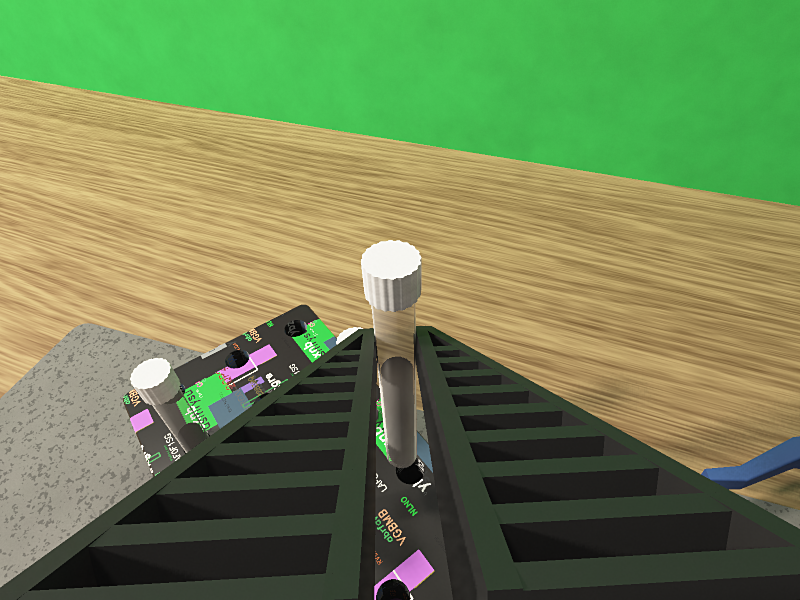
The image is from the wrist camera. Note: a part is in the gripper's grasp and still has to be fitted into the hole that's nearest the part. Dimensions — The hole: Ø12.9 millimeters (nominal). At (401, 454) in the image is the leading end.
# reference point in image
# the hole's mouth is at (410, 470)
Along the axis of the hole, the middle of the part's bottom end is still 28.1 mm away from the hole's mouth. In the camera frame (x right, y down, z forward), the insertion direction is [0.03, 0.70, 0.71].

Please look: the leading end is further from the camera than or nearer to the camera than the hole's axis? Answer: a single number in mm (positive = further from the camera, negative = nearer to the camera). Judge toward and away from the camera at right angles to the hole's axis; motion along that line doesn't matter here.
-7

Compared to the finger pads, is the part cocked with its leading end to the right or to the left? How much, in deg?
1.0 degrees right

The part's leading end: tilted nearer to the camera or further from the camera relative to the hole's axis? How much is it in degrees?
0.2 degrees nearer

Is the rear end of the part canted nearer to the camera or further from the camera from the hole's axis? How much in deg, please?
0.2 degrees further

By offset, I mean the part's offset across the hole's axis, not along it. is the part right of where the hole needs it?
no

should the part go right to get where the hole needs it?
yes

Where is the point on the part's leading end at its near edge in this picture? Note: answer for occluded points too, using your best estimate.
(402, 467)

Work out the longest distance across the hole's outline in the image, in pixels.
29

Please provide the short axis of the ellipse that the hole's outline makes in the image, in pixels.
28

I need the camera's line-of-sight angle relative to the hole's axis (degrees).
25.3

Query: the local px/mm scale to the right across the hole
2.3

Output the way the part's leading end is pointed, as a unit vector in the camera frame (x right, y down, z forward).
[0.03, 0.70, 0.71]

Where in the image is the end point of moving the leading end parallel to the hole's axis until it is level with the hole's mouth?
(403, 485)
